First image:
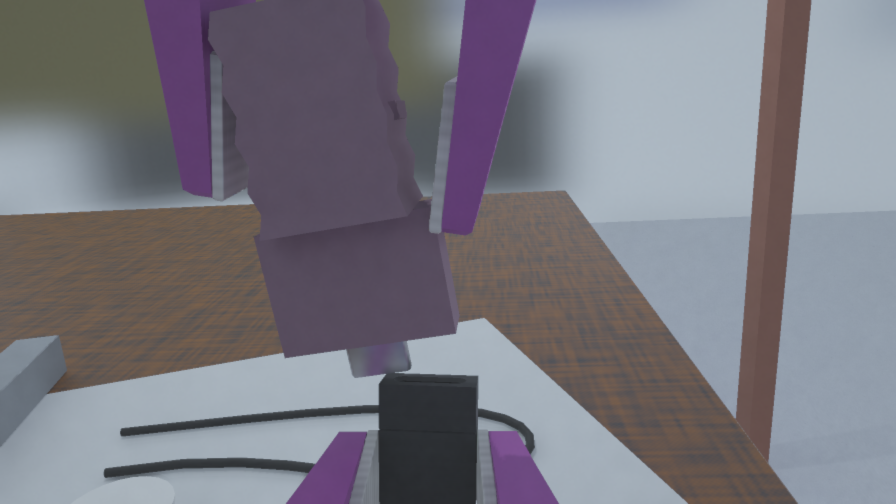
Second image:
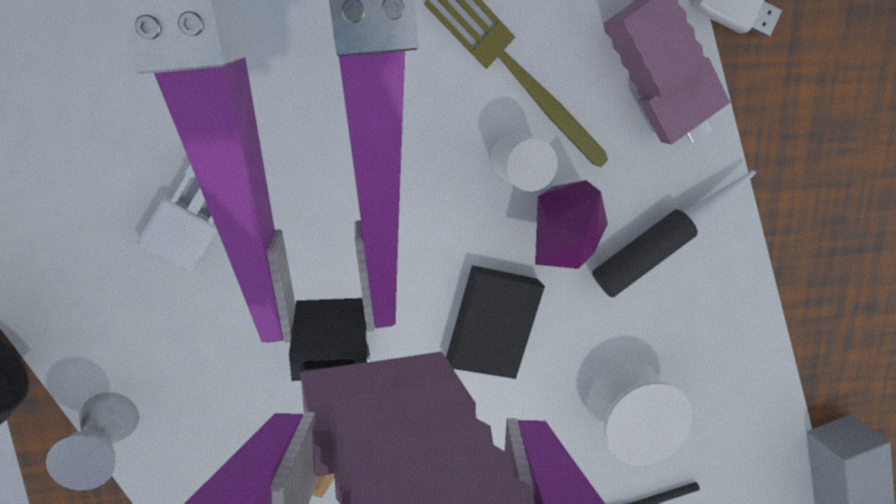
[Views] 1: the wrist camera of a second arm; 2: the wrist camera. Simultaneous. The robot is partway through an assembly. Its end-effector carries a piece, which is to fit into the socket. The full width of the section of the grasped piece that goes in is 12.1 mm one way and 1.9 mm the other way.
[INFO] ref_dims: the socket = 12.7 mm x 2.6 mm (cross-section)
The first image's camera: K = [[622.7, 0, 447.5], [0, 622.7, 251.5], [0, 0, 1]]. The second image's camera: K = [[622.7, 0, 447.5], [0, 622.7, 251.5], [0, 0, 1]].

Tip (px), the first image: (382, 372)
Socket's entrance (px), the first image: (429, 379)
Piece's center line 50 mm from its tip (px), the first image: (325, 113)
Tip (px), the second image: (367, 365)
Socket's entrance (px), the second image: (329, 365)
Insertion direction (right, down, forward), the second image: [-0.14, -0.47, 0.87]
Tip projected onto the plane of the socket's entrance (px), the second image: (367, 362)
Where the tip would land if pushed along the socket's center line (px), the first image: (382, 378)
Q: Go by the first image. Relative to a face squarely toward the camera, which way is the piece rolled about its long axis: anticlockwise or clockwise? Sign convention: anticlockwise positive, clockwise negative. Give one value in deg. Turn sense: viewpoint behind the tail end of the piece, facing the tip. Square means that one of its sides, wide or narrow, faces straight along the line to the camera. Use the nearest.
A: -15
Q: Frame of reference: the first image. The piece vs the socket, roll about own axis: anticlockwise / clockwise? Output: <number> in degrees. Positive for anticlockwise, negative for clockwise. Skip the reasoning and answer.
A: 0
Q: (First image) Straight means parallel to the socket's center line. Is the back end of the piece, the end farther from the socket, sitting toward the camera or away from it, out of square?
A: Toward the camera
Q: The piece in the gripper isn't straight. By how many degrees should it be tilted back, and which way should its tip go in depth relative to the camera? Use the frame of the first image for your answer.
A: 8°, tip toward the camera
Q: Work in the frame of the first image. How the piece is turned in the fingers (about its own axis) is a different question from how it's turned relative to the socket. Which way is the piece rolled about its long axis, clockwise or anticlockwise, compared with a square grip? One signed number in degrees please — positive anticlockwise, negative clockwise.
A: +2
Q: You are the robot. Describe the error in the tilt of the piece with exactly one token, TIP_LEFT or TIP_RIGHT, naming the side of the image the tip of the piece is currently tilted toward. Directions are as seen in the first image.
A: TIP_RIGHT
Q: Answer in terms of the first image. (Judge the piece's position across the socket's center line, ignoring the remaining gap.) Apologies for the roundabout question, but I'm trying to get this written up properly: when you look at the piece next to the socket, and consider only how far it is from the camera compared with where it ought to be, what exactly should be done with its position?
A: Move it closer to the camera
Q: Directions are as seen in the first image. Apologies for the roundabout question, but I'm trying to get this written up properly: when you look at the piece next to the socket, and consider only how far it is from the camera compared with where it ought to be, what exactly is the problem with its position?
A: It's too far from the camera
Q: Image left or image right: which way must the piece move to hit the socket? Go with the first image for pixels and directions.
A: Image right
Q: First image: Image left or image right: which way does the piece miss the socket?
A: Image left
